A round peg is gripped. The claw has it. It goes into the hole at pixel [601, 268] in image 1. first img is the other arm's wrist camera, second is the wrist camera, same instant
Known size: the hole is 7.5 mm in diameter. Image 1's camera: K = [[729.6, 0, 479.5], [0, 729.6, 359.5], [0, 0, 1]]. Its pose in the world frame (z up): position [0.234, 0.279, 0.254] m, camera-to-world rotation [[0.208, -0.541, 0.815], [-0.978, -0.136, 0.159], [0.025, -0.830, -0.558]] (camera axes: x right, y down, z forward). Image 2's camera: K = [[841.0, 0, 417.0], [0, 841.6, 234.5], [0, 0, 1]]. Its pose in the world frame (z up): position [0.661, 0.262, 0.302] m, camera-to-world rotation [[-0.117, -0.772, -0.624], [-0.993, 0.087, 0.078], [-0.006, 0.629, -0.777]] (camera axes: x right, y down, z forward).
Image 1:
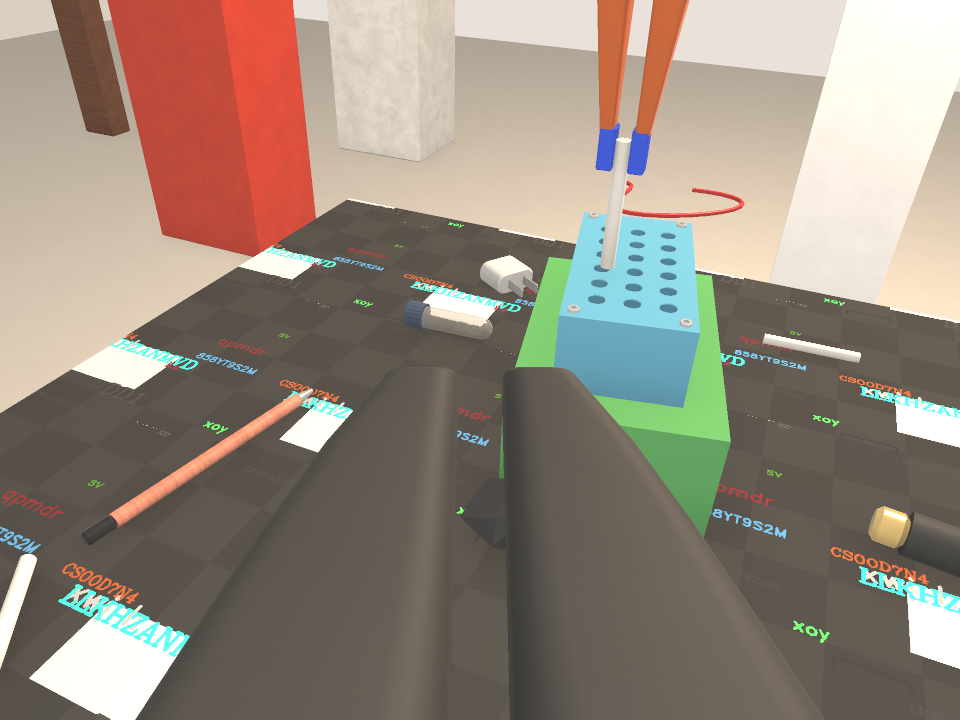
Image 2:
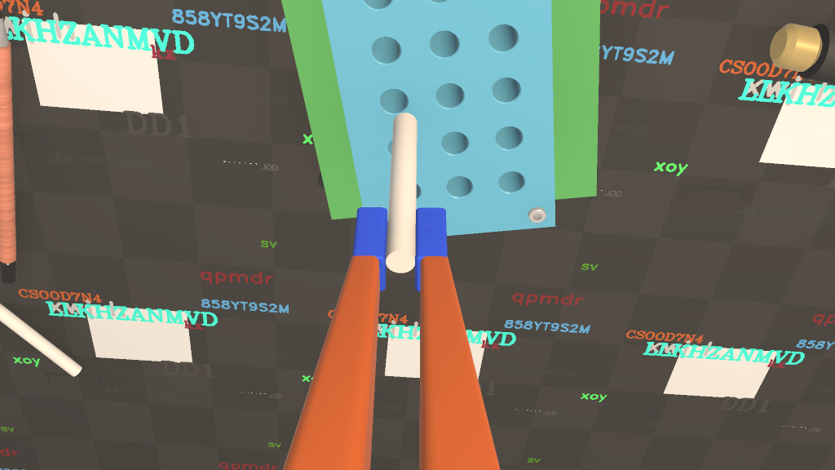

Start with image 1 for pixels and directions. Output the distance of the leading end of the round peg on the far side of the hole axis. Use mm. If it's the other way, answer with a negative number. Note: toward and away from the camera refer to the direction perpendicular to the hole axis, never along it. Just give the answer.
-4.8
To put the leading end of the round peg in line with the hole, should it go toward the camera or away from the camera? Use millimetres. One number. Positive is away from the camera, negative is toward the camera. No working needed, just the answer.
+4.8
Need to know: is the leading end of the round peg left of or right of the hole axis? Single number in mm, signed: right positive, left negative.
+2.5
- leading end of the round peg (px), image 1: x=607, y=266
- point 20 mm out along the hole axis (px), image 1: x=606, y=228
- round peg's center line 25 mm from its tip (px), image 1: x=614, y=214
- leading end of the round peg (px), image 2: x=405, y=123
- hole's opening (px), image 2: x=394, y=102
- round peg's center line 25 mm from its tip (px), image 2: x=403, y=175
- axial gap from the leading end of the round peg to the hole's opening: 3.7 mm
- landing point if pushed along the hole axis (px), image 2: x=405, y=116
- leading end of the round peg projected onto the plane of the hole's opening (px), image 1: x=606, y=273
